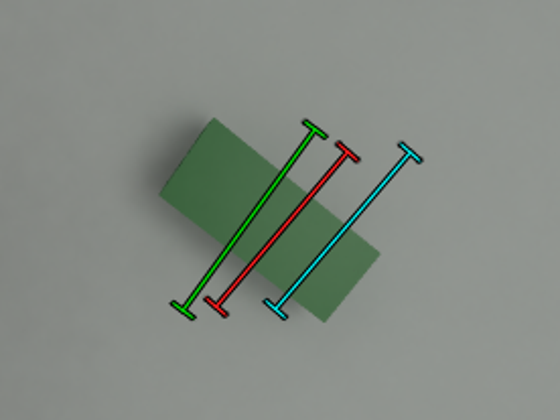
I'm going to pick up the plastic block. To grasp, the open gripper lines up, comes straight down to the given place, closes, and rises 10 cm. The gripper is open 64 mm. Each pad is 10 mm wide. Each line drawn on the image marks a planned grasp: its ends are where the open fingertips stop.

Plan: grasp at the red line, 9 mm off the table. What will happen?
It's held firmly, and lifts cleanly.
